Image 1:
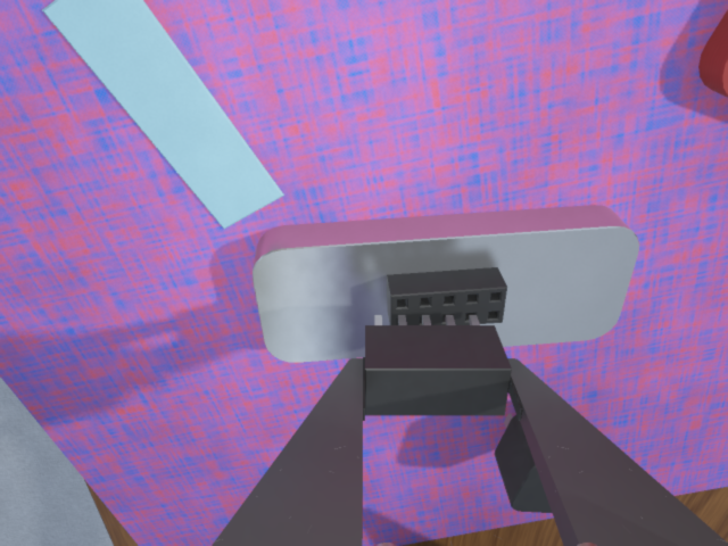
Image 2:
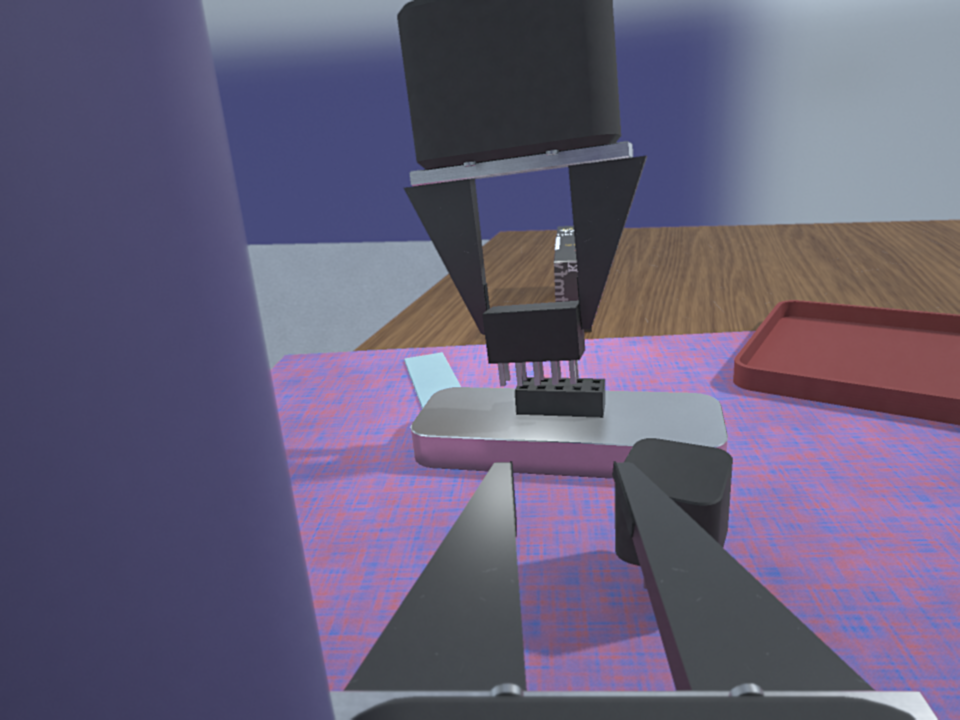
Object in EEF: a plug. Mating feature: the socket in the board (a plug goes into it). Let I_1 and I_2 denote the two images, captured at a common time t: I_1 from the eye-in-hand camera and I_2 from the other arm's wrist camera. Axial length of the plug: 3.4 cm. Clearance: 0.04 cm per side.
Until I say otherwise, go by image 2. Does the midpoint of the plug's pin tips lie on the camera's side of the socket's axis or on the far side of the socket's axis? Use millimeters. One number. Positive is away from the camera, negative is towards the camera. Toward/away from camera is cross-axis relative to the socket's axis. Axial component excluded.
-3

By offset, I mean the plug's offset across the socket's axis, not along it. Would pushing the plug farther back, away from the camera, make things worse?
No

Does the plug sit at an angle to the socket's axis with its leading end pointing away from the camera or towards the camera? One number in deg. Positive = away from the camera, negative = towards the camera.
-8

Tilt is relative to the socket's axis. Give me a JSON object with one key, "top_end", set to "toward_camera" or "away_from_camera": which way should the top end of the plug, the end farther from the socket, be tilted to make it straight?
{"top_end": "toward_camera"}

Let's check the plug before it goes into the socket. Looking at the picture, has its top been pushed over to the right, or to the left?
Left

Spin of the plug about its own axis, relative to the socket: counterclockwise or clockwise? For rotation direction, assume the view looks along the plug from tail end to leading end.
clockwise

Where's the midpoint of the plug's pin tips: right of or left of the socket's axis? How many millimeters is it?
left, 9 mm

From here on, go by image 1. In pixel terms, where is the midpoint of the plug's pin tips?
(424, 328)

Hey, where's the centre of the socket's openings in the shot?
(448, 310)

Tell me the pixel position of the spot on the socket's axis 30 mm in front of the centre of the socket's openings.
(468, 372)

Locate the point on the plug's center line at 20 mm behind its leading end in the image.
(431, 363)

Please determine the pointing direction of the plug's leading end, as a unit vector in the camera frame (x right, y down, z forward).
[0.00, -0.45, 0.89]

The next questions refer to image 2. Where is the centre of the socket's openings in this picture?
(560, 384)

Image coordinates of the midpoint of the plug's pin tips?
(539, 381)

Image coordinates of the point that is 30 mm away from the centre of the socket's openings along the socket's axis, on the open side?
(557, 321)

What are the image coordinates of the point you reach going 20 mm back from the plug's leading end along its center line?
(535, 338)

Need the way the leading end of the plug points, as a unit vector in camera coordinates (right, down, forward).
[0.12, 0.96, 0.24]

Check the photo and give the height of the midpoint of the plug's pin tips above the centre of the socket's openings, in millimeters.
3 mm

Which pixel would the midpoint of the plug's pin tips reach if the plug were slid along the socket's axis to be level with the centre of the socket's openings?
(539, 388)

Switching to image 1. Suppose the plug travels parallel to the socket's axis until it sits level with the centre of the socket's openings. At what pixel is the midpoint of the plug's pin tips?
(423, 322)

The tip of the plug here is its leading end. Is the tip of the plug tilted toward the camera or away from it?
away

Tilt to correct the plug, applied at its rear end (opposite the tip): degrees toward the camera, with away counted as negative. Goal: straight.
-8°
